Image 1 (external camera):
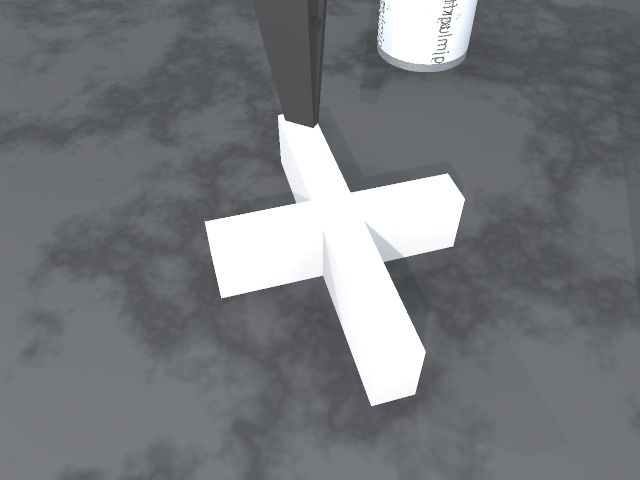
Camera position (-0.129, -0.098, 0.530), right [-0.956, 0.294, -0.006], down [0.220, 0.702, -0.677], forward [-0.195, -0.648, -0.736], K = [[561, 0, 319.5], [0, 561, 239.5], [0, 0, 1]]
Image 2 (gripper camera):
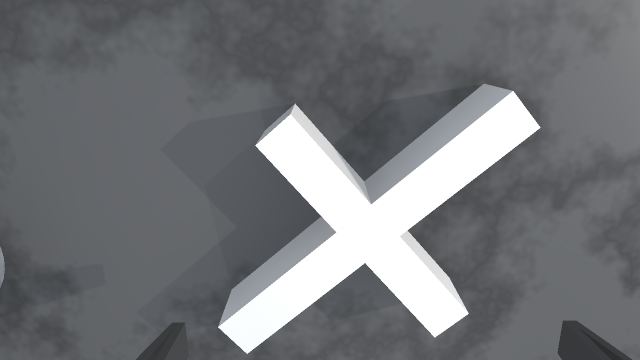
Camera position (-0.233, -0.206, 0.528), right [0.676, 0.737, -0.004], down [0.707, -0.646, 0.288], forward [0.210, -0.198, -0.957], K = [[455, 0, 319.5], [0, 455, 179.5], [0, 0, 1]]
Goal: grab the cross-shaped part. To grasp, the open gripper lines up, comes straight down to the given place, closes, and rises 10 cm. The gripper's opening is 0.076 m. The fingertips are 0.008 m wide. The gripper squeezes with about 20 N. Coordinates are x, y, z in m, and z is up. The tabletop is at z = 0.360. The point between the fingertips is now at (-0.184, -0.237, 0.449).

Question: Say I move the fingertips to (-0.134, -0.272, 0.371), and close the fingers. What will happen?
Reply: The fingers miss it, and close on air.

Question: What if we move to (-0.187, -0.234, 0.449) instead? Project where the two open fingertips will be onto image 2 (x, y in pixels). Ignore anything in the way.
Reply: (186, 322) and (563, 320)

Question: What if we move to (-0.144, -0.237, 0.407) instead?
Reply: (319, 336) and (565, 335)
